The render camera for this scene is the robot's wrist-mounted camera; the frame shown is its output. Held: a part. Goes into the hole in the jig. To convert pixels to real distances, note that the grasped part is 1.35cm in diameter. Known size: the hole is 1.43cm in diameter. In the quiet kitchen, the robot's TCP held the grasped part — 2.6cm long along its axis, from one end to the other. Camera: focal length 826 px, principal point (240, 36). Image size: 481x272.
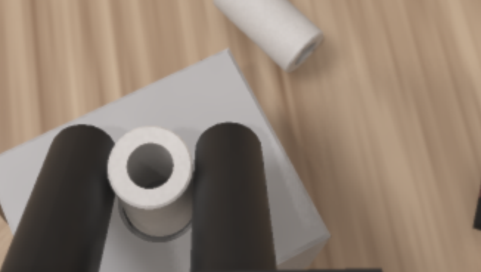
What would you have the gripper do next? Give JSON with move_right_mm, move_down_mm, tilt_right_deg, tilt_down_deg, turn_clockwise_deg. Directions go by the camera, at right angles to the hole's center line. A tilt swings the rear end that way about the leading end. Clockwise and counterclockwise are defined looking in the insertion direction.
{"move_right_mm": -0.1, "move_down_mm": 0.0, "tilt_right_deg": 0, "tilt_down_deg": 0, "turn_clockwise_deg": 0}
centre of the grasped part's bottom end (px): (160, 199)
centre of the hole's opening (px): (160, 199)
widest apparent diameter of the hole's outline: 77 px
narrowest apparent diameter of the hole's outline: 74 px
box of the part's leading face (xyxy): [124, 164, 196, 236]
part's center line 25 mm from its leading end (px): (150, 167)
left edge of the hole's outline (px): (121, 199)
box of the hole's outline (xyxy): [121, 162, 198, 238]
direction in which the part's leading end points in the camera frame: [-0.03, 0.39, 0.92]
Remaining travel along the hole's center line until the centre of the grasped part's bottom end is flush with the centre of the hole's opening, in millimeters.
Hard to tell when looking along the axis: roughly 0 to 4 mm. A side view would help.
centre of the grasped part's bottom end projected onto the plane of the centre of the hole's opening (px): (160, 200)
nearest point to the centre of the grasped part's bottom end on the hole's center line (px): (159, 199)
